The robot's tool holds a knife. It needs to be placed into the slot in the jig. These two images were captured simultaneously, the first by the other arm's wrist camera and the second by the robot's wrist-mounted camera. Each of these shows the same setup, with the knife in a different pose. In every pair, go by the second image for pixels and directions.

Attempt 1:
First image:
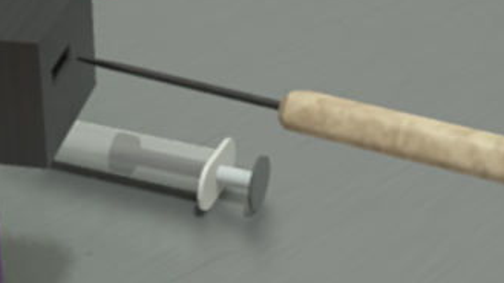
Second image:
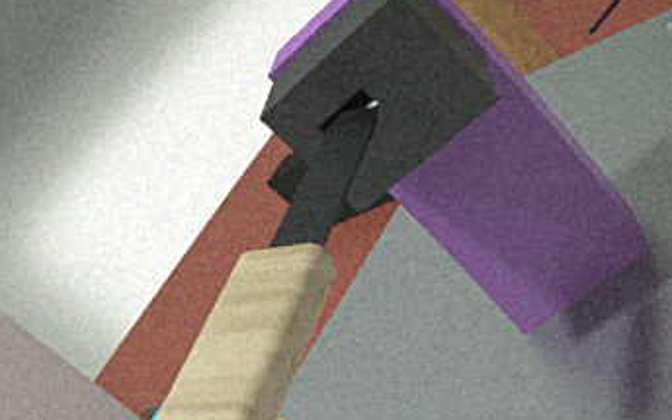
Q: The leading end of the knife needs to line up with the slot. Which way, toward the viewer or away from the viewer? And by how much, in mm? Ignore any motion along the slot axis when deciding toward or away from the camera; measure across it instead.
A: Away, 3 mm
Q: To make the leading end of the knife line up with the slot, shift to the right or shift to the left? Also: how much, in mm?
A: Left, 3 mm
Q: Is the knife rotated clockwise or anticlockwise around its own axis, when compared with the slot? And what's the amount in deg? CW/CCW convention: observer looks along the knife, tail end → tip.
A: Clockwise, 25°
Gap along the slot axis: 5 mm

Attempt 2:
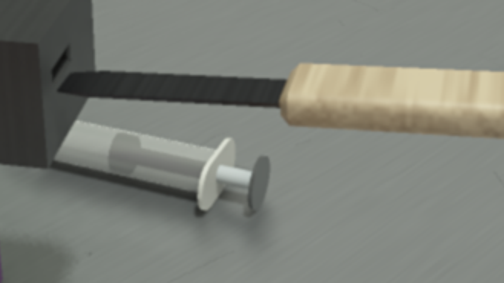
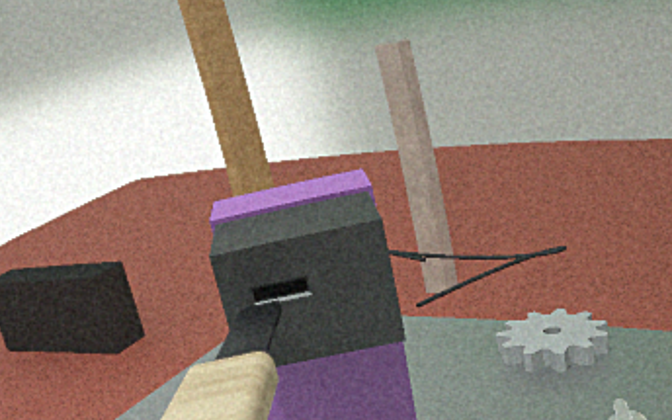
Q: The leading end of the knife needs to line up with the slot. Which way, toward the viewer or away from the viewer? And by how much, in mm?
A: Toward, 3 mm
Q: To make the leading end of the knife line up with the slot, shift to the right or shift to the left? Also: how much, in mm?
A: Right, 4 mm
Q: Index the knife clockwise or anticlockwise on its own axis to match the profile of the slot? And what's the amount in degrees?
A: Clockwise, 2°
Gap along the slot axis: 2 mm

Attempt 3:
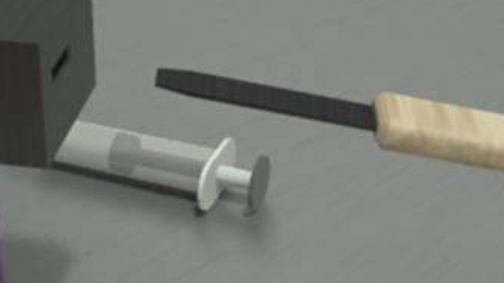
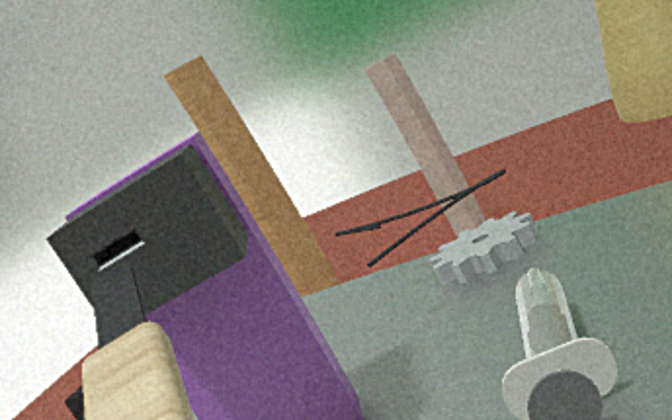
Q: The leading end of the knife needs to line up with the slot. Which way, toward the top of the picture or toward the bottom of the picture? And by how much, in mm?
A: Up, 1 mm
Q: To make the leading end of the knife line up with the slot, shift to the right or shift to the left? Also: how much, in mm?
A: Left, 2 mm
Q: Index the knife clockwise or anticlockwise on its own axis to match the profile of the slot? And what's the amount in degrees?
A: Anticlockwise, 1°
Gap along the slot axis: 23 mm

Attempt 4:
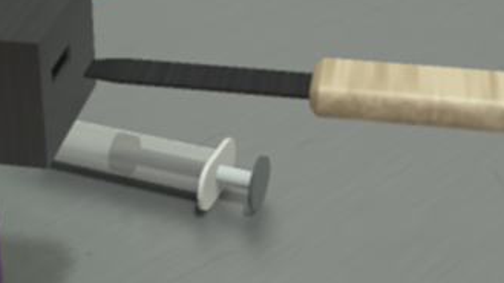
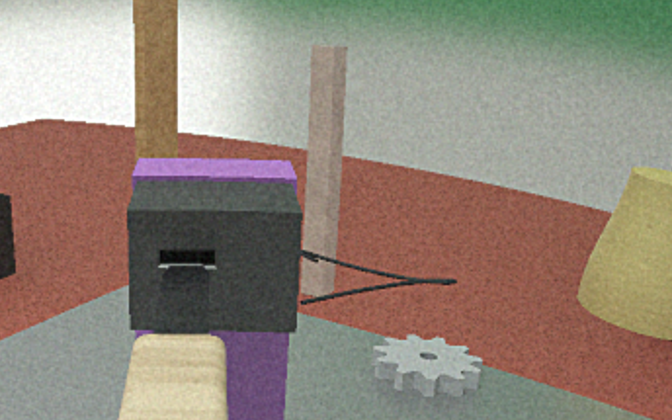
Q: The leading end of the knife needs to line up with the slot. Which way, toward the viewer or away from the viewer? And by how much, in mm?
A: 0 mm
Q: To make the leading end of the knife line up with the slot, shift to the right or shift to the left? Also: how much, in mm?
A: 0 mm
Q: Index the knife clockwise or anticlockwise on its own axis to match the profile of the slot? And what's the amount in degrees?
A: 0°
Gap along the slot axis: 7 mm

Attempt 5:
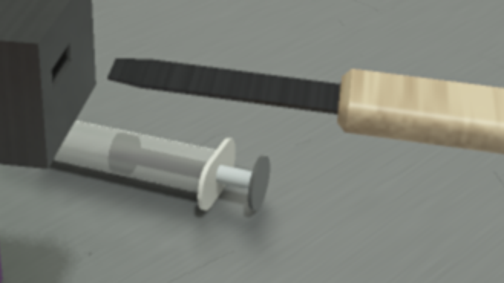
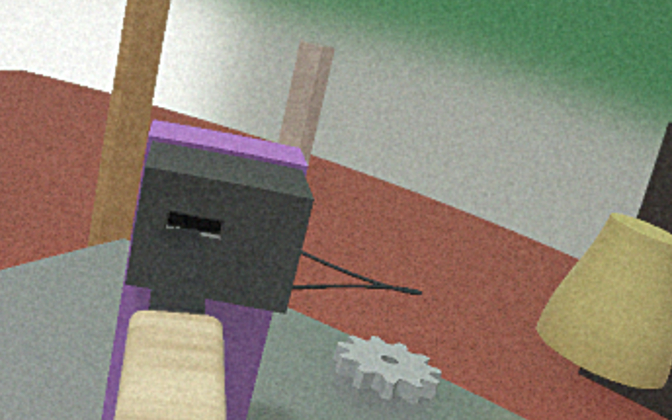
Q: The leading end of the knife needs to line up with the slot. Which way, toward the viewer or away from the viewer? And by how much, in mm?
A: Away, 2 mm
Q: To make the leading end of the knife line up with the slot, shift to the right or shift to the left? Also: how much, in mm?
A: Right, 3 mm
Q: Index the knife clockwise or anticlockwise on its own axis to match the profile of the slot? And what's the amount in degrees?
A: Clockwise, 5°
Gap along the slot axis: 13 mm
